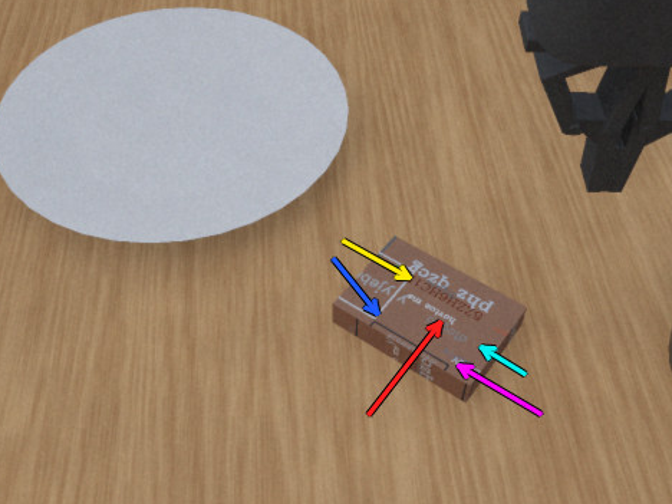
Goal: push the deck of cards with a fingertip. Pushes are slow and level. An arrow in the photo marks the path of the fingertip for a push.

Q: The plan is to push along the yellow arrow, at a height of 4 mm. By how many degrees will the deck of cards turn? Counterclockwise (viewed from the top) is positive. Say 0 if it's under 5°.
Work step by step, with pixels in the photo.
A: The push goes from [343, 241] to [409, 277].
In the photo, it goes mostly right.
The center of mass is at [428, 314]. Projected to the push's height, it's at [427, 319].
The push's line passes above the center of mass.
Pushing right, above the center of mass, turns it clockwise.
Answer: -14
